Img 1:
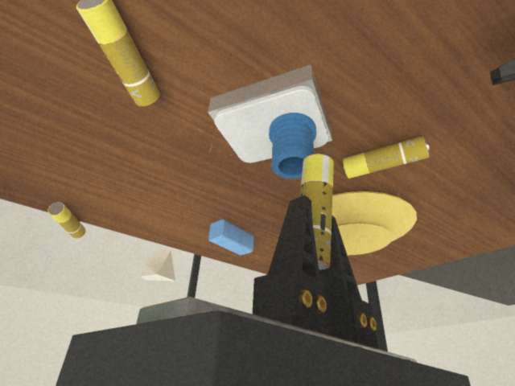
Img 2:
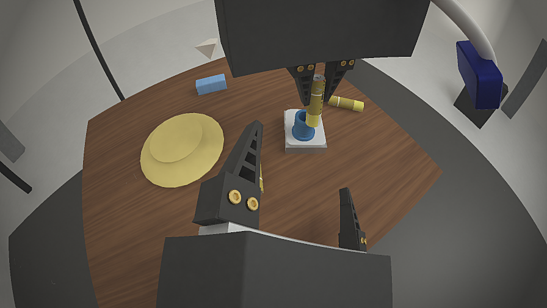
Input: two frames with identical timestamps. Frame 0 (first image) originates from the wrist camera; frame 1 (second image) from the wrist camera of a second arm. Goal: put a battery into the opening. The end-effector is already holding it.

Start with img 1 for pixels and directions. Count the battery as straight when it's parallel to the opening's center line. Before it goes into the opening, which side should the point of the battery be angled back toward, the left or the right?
It should be angled back toward the left.

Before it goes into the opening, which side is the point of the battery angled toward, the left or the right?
It's angled toward the right.

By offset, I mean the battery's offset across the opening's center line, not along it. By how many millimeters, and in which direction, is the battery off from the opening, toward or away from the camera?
8 mm toward the camera

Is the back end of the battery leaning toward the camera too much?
No

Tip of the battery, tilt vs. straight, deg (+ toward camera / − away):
3°

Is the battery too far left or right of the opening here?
right

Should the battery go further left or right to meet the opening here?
left
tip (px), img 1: x=318, y=162
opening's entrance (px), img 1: x=293, y=166
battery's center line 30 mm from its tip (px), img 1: x=314, y=219
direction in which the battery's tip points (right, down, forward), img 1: [0.15, -0.87, 0.47]
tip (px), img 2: x=312, y=122
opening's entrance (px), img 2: x=305, y=116
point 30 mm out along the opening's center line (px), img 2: x=308, y=94
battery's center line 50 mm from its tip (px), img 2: x=317, y=77
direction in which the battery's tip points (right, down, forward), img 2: [0.04, 0.67, 0.74]
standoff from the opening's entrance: 5 mm
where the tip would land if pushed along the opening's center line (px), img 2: x=312, y=126
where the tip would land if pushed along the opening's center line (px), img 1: x=317, y=154
